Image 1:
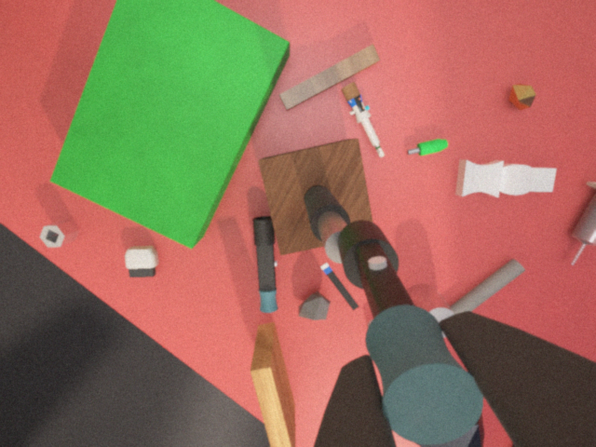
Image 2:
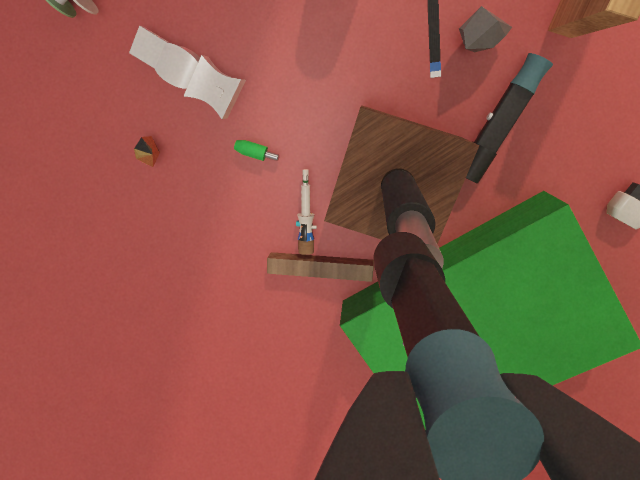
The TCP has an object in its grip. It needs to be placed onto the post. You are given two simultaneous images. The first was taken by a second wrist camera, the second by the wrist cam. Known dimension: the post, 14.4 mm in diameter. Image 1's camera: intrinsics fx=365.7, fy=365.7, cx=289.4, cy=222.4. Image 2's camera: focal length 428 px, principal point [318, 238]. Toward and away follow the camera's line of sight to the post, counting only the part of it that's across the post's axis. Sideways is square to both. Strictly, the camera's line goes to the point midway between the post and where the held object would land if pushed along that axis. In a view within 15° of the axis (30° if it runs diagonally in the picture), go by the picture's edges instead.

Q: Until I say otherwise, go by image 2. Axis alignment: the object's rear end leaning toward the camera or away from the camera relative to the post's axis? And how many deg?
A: Toward, 1 degree
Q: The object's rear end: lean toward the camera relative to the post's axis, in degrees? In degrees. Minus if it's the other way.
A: 1
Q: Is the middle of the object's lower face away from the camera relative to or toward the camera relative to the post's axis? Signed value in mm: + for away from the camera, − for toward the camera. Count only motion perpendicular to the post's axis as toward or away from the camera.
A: -4.0
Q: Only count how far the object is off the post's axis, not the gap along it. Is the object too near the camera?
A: Yes
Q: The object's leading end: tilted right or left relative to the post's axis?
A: Left
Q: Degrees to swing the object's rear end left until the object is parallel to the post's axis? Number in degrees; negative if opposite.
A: 4
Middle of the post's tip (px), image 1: [342, 247]
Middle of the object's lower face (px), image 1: [361, 242]
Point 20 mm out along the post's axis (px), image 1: [349, 262]
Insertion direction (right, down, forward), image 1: [0.00, -0.21, 0.98]
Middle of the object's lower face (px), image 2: [400, 258]
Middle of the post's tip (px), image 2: [423, 262]
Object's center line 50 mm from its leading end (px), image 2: [430, 323]
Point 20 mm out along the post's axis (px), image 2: [430, 285]
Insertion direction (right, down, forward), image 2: [0.11, -0.32, 0.94]
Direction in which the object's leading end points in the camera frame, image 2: [0.04, -0.28, 0.96]
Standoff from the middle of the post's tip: 0.9 mm
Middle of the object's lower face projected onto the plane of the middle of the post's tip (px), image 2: [400, 257]
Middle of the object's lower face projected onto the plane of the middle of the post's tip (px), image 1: [360, 241]
